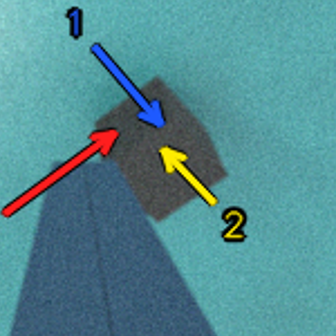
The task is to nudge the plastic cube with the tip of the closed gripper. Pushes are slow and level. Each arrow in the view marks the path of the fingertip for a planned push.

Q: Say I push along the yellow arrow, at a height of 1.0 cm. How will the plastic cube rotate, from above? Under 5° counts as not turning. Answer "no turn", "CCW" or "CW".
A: no turn
